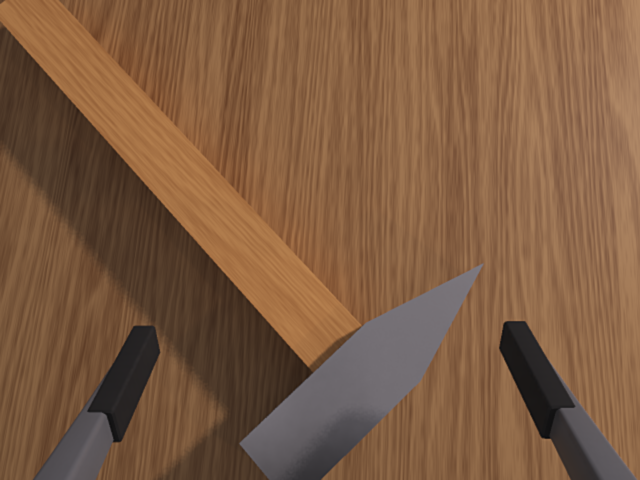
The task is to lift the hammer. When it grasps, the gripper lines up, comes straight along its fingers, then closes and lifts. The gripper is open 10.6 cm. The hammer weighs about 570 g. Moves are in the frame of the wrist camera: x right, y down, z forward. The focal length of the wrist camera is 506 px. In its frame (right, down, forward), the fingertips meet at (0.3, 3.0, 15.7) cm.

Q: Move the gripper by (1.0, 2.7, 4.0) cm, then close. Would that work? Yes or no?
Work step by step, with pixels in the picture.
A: Open fingertips: (217, 388) and (489, 385)
Their height above the table: 0.9 cm
Way in: clear.
The fingers overlap it by 2.8 cm from their tips.
Width at the pads: 5.9 cm
Once gripped, the pads press on it head-on.
Weight: about 570 g
Center of mass: (332, 356)
The pads can hold that.
Answer: Yes

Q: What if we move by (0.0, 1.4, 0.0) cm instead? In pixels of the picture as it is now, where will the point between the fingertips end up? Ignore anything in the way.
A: (328, 381)

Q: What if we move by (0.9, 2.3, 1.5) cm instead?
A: (354, 396)

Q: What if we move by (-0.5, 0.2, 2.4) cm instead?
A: (313, 331)

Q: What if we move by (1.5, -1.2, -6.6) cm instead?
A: (419, 340)

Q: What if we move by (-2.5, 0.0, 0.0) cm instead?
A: (249, 337)

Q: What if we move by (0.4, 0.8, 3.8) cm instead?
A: (338, 339)

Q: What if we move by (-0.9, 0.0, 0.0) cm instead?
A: (298, 337)

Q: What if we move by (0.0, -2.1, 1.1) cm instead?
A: (328, 267)
